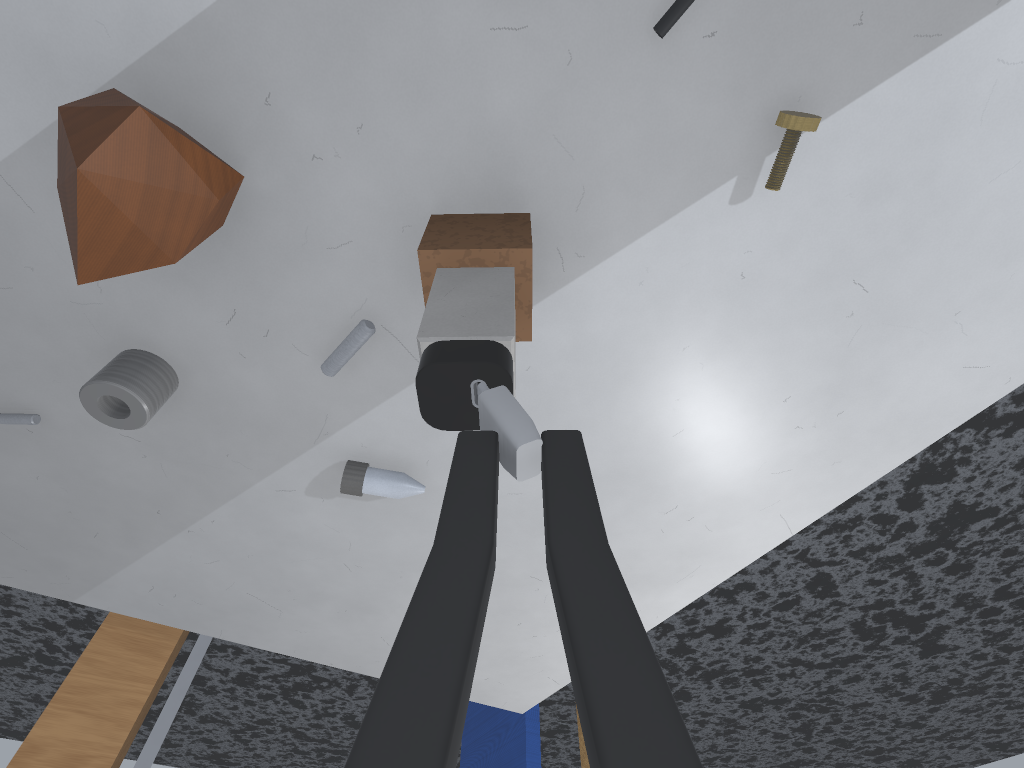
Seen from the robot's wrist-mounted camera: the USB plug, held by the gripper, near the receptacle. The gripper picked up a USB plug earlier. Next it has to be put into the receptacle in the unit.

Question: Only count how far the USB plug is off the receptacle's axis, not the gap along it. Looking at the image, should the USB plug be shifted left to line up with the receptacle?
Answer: Yes
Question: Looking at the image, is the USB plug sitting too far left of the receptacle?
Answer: No
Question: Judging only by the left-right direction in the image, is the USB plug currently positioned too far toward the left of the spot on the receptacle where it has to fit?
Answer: No
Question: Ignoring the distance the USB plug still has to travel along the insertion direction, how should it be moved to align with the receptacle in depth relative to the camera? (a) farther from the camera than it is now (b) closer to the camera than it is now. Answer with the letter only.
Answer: a
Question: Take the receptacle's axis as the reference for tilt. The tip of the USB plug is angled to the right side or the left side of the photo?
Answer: It is angled to the left side.
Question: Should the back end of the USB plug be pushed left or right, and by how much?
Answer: Left, 26.6°
